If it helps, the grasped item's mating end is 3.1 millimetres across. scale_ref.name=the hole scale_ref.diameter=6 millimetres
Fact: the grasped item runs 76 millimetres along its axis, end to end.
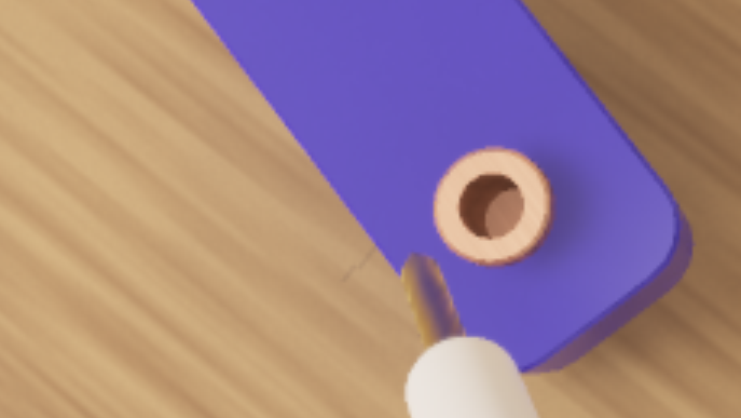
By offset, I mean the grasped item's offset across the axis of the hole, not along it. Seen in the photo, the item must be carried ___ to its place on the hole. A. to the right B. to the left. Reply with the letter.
A
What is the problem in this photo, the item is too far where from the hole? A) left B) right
A
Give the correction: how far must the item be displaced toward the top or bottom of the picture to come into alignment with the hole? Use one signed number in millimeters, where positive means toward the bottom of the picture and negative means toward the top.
-6 mm
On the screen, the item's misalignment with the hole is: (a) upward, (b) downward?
(b) downward
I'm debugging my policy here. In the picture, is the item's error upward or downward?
Downward
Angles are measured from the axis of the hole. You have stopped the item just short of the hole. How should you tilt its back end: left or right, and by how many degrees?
Left, 16°
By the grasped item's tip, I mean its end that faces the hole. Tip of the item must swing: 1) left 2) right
2
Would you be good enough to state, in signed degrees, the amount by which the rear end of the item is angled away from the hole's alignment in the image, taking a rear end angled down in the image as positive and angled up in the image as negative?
+22°
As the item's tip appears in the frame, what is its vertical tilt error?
Tip tilted up
